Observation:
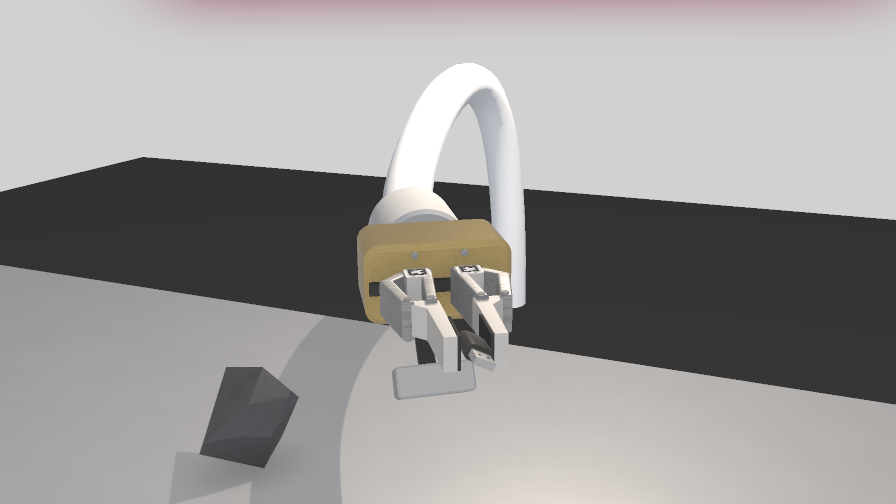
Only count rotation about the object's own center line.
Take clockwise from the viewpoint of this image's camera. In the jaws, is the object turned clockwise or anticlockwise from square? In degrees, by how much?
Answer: 28° clockwise

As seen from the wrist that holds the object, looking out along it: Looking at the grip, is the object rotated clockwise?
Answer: No

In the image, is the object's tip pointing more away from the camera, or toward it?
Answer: Toward

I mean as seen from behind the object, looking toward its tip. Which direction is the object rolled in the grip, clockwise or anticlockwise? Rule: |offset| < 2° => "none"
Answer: Anticlockwise

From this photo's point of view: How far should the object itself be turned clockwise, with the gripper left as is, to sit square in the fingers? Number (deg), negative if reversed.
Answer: -28
